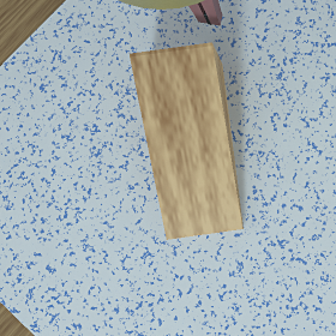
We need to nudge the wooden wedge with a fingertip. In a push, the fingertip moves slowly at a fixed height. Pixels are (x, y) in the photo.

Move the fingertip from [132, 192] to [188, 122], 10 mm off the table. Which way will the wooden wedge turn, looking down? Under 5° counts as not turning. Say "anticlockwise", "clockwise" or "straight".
anticlockwise
